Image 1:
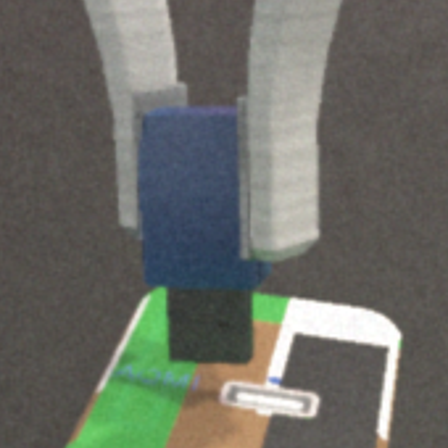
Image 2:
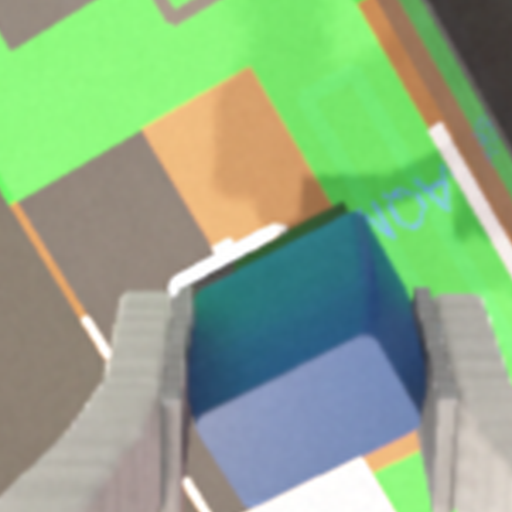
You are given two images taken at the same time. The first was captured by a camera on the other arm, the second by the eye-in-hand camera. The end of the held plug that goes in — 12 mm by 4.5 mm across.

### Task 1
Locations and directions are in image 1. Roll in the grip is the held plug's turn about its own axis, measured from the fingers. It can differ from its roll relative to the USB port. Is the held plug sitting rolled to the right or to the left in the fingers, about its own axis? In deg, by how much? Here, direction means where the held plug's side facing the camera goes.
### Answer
right, 30°

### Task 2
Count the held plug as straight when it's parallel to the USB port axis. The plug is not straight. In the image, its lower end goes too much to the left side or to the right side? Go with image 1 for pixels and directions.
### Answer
right

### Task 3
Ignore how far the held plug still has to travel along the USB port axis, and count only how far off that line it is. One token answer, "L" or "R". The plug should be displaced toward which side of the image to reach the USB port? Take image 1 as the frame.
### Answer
R

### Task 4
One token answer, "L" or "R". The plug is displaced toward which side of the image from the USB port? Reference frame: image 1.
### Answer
L

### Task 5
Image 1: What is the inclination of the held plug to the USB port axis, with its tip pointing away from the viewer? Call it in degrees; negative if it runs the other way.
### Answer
-12

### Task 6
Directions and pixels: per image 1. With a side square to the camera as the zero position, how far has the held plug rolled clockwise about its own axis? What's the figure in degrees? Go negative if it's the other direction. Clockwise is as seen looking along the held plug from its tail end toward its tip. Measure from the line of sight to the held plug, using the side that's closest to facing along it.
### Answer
14

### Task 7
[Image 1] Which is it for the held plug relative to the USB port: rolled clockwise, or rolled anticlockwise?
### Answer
clockwise

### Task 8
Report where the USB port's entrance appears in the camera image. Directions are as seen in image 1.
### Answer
[269, 399]

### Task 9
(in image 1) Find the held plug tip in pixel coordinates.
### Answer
[211, 359]

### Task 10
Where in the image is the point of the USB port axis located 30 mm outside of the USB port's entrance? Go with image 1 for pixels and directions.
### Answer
[288, 214]

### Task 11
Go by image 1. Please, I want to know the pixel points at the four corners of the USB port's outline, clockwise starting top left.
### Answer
[230, 384], [313, 397], [309, 414], [224, 401]

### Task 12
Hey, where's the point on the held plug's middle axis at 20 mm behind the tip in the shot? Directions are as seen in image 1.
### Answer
[206, 225]

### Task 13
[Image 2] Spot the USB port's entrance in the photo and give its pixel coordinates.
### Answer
[241, 280]

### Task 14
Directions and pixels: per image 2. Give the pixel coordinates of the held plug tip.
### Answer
[298, 247]

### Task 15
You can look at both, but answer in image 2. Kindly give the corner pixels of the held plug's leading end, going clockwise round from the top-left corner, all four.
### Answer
[232, 256], [343, 199], [365, 238], [255, 294]

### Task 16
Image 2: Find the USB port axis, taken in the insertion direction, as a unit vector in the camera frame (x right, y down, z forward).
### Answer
[0.17, -0.24, 0.95]

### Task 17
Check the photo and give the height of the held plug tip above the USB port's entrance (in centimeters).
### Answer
0.59 cm

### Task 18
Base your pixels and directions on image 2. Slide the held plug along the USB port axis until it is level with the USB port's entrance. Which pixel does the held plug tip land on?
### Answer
[310, 231]

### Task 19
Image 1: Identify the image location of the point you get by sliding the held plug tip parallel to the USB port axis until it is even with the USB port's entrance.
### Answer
[209, 393]
